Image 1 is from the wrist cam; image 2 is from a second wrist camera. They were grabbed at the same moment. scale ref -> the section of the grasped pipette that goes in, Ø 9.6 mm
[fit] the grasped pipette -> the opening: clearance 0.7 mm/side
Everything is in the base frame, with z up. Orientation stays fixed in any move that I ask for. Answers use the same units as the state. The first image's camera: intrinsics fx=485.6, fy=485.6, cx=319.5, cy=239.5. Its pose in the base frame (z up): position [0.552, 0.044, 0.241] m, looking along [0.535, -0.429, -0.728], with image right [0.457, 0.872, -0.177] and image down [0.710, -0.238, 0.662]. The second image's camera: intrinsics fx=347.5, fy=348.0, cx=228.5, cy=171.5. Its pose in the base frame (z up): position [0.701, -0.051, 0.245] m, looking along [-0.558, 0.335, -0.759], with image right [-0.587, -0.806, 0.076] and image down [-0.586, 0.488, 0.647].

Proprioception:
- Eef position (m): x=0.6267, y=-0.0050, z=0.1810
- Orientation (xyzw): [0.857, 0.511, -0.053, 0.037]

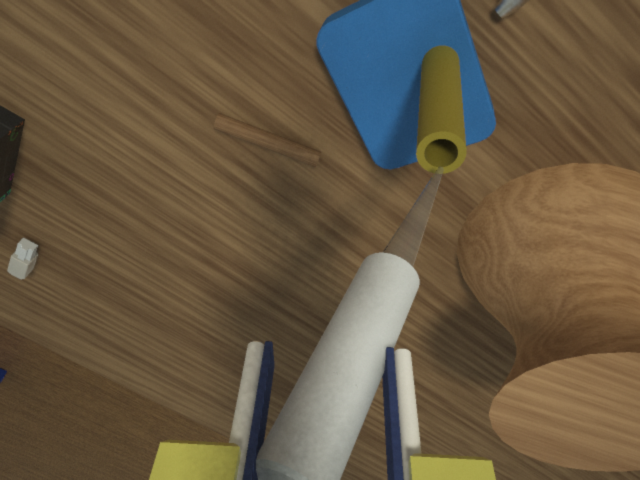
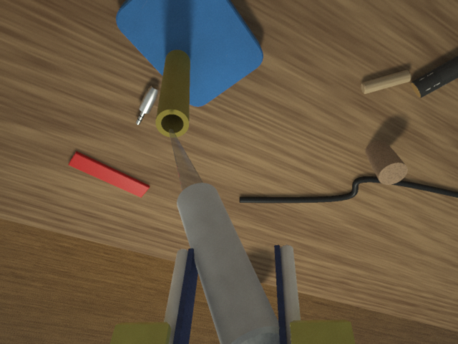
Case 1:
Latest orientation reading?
[0.857, 0.511, -0.053, 0.037]
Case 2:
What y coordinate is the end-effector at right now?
-0.0050
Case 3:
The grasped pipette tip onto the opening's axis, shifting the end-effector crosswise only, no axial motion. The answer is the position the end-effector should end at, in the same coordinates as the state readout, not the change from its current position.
x=0.6256, y=-0.0045, z=0.1810
